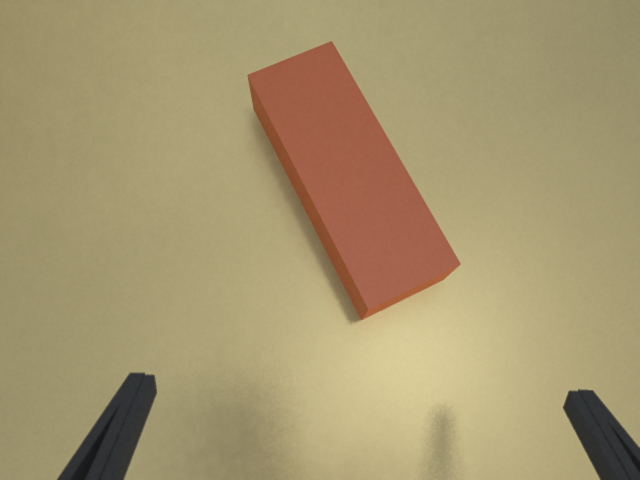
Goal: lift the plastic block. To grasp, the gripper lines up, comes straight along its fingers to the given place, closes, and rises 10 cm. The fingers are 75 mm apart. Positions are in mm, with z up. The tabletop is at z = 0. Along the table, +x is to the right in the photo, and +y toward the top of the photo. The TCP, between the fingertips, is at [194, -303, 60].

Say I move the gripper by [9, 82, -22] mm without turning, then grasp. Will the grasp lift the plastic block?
No

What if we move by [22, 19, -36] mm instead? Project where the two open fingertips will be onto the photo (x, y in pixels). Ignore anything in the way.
[287, 310] and [576, 322]

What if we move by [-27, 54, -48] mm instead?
[123, 201] and [376, 211]
